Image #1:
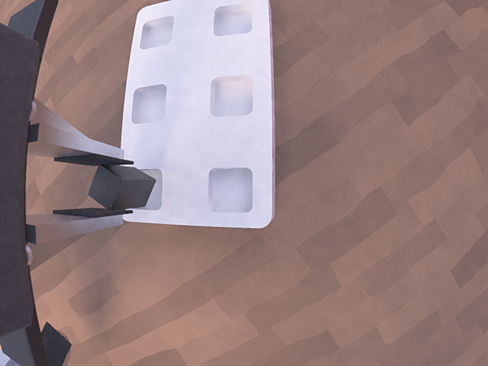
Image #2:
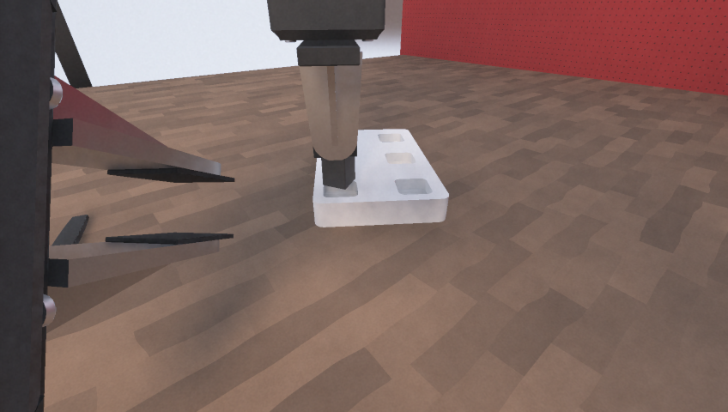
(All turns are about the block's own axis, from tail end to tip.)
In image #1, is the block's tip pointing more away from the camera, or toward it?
away

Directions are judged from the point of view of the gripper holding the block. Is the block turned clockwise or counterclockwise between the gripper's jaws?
clockwise

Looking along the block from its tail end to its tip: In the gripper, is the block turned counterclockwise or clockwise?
clockwise

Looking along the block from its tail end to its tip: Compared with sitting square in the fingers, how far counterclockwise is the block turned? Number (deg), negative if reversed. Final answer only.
-26
